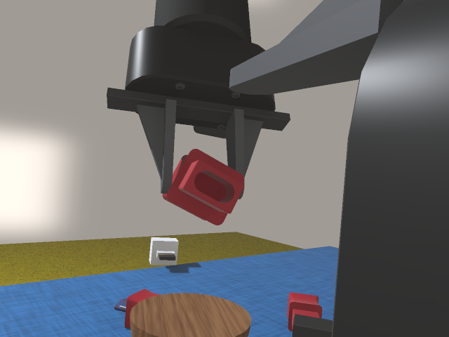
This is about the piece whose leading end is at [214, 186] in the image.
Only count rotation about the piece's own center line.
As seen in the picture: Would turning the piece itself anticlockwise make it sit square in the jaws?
Yes

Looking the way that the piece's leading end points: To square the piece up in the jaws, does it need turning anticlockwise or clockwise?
Clockwise

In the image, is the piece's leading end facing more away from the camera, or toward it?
Toward
